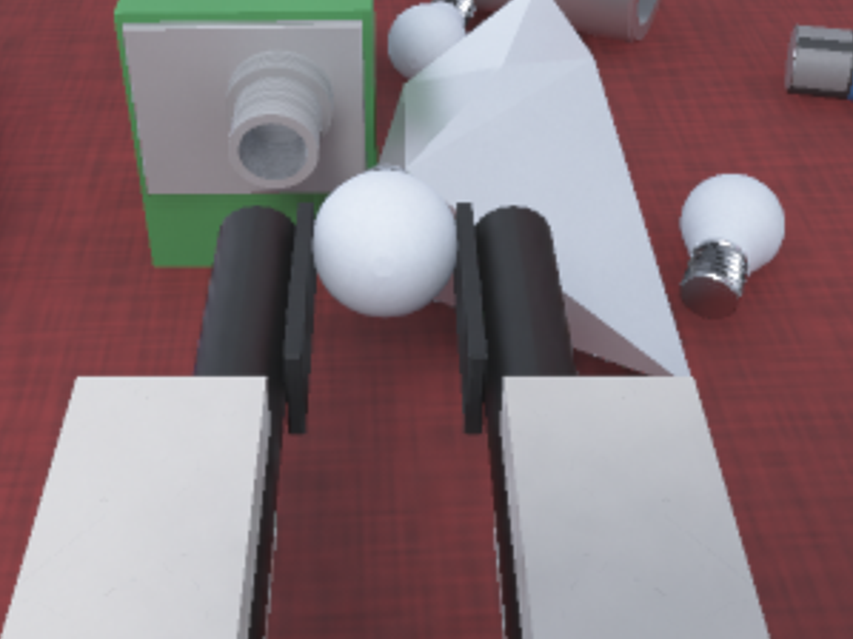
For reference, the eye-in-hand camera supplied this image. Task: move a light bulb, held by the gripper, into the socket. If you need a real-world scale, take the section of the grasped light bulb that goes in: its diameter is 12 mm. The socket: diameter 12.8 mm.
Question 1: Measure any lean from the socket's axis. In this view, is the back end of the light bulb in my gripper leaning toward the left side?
Yes
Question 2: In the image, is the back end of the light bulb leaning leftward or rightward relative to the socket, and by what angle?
Leftward, 3°
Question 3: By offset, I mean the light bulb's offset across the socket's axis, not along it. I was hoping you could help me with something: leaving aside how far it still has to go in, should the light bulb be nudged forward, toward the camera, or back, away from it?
back
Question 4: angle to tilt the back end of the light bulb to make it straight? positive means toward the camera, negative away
-22°
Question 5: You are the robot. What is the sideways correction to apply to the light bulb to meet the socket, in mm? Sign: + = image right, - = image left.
-20.6 mm
